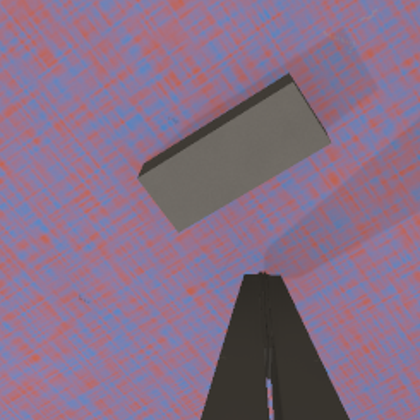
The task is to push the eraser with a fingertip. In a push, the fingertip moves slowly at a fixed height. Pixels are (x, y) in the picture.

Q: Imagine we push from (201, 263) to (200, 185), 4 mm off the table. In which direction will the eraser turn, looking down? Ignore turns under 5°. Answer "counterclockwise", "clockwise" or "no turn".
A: clockwise
